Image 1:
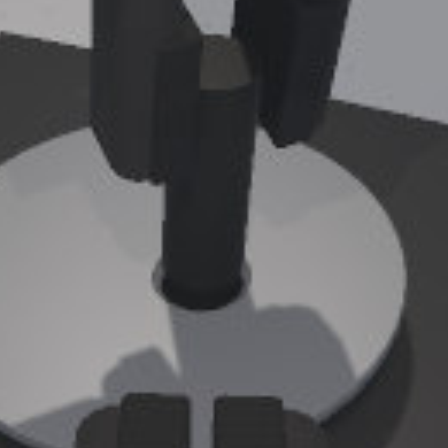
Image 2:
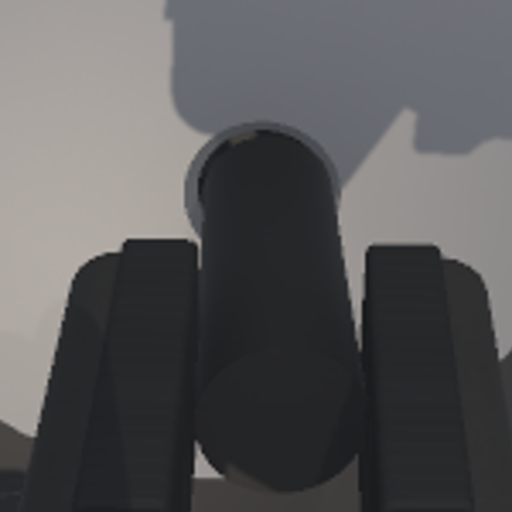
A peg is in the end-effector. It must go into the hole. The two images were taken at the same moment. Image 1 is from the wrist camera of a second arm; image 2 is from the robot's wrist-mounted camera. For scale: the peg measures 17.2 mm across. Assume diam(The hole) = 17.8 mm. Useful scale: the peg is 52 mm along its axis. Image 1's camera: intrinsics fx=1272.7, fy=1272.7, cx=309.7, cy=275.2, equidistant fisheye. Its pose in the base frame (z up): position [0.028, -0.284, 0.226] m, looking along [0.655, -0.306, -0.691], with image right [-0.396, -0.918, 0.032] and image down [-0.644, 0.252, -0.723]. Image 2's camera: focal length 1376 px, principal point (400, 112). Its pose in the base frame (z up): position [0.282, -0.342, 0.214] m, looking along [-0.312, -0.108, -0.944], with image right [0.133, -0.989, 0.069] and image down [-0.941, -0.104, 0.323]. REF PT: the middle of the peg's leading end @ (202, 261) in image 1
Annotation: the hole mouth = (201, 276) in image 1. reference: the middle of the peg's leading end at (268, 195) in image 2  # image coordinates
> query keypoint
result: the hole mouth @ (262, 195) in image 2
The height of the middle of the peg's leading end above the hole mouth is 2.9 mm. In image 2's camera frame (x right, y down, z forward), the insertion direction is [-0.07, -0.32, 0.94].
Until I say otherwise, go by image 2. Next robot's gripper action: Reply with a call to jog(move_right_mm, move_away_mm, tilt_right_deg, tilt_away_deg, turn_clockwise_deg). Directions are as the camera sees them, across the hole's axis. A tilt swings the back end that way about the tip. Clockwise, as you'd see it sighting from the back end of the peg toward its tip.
jog(-0.8, 1.3, -3, -3, 0)
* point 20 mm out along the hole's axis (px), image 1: (199, 203)
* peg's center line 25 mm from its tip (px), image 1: (208, 170)
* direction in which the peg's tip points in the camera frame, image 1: [-0.10, 0.70, 0.71]
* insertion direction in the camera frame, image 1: [-0.03, 0.72, 0.69]
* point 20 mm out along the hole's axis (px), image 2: (258, 257)
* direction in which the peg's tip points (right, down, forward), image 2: [-0.12, -0.38, 0.92]
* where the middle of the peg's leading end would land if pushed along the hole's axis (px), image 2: (268, 186)
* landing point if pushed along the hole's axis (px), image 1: (202, 271)
